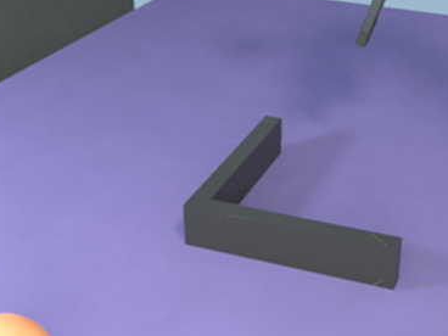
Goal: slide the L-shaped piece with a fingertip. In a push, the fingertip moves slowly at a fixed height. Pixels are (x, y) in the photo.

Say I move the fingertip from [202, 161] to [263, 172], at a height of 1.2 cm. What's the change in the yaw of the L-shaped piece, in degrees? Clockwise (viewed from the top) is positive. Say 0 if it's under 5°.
13

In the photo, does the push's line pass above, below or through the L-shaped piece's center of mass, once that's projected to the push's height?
Above it

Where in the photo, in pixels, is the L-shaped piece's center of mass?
[263, 205]

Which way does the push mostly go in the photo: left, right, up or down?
right
